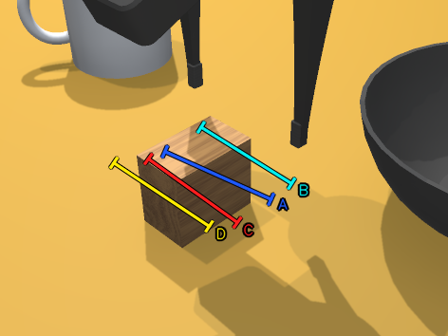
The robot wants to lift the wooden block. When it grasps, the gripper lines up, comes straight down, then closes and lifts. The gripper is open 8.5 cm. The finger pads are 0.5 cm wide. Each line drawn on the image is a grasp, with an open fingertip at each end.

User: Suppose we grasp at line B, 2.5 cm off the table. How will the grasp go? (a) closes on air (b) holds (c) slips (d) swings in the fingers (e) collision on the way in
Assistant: a
